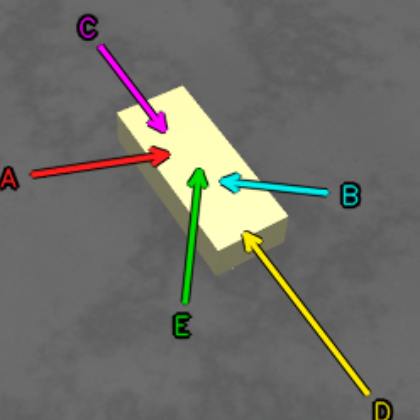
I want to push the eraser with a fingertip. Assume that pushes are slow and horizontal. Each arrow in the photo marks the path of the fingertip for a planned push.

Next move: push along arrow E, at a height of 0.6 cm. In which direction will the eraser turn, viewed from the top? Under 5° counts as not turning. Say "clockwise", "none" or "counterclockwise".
counterclockwise
